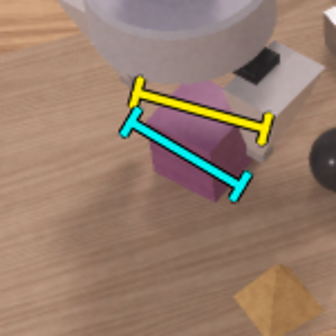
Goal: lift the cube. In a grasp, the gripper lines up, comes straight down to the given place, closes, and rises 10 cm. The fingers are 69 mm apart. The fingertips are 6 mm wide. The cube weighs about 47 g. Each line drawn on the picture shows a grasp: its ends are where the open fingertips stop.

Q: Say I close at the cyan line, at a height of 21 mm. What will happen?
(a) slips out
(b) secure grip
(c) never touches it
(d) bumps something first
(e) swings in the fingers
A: b
